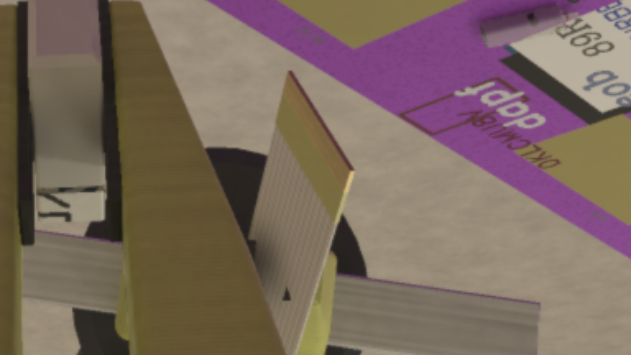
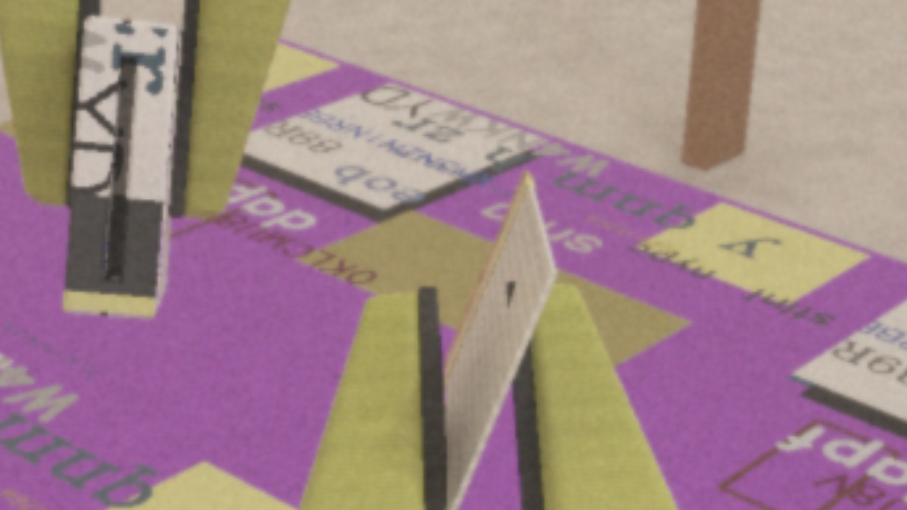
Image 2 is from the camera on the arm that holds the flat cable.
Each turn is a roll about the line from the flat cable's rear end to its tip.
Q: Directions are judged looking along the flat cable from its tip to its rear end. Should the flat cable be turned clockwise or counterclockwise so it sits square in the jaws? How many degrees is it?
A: 26° clockwise
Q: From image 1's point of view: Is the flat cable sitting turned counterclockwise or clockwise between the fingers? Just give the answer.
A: Counterclockwise
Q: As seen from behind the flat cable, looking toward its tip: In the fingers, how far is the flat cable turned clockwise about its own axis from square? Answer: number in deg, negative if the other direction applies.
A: 26
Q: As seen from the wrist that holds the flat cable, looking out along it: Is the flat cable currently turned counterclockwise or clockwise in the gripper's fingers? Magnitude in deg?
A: 26° clockwise
